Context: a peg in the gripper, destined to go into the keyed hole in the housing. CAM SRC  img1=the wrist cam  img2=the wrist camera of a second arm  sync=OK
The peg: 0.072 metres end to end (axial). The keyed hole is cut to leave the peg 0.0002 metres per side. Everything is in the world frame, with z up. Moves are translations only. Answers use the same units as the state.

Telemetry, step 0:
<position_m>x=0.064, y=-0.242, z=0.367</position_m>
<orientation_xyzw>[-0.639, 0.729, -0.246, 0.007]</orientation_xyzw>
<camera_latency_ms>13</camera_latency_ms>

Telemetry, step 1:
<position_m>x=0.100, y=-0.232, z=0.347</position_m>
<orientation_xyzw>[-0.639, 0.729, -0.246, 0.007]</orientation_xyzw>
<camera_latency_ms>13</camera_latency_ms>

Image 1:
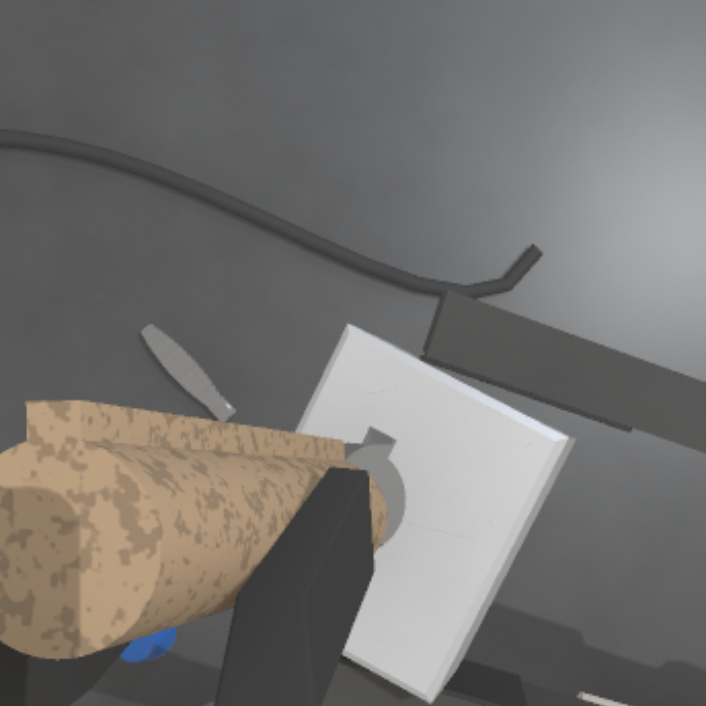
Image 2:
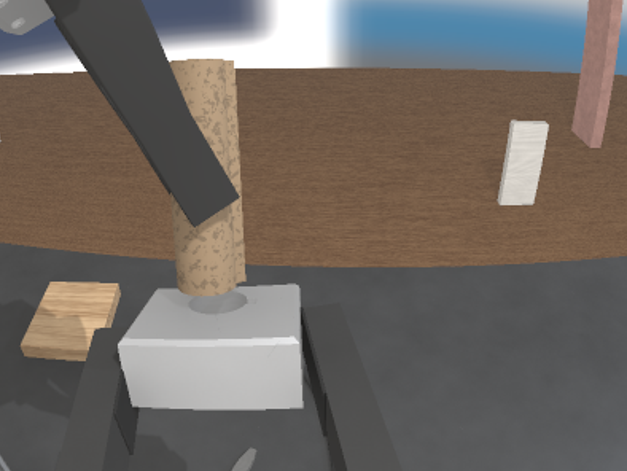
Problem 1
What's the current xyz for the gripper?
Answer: x=0.100, y=-0.232, z=0.347

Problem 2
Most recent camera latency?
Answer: 13 ms

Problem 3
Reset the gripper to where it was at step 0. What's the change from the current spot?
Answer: x=-0.036, y=-0.010, z=0.020

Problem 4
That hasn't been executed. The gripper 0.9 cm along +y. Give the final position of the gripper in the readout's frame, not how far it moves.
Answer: x=0.100, y=-0.223, z=0.347
